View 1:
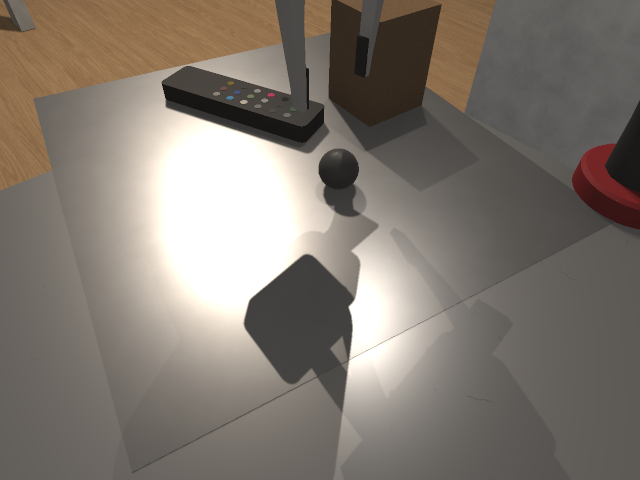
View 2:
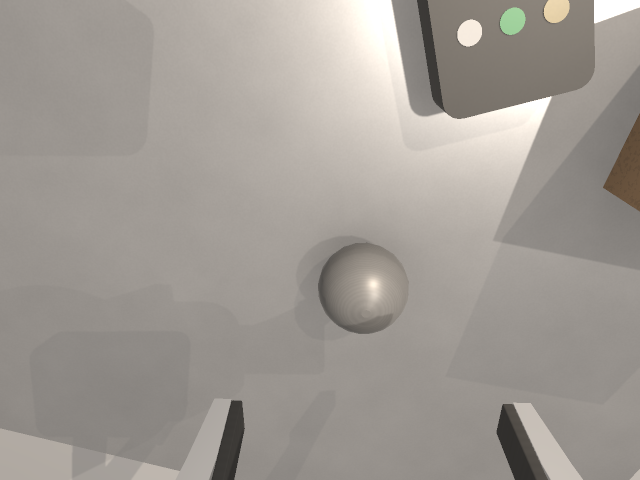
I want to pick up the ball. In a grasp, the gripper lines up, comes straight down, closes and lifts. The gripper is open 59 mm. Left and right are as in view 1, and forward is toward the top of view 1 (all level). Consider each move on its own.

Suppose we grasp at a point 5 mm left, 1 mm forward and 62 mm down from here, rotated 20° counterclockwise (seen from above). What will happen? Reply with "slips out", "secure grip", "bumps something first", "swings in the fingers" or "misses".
slips out

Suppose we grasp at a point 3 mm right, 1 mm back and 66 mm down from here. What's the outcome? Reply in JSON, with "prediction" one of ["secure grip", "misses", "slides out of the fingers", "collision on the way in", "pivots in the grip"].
{"prediction": "secure grip"}

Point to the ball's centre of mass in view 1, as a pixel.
[338, 169]

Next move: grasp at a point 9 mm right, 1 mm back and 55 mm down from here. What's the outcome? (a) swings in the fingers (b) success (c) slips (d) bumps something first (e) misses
c

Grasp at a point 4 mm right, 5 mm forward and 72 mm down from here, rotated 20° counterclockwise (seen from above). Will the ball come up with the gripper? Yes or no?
Yes

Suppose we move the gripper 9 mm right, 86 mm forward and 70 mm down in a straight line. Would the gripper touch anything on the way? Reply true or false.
true

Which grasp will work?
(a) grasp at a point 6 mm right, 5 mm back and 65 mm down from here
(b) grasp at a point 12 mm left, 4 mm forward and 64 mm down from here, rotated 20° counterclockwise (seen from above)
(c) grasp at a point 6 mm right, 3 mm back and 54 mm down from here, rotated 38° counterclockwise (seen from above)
(a)

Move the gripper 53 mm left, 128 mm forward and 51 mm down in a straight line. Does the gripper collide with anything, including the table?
No.

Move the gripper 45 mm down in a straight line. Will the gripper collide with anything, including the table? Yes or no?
No

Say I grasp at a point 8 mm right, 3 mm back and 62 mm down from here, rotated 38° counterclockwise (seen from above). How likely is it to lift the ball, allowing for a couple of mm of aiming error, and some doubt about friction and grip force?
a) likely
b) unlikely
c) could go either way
c

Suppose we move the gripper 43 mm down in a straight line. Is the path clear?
Yes
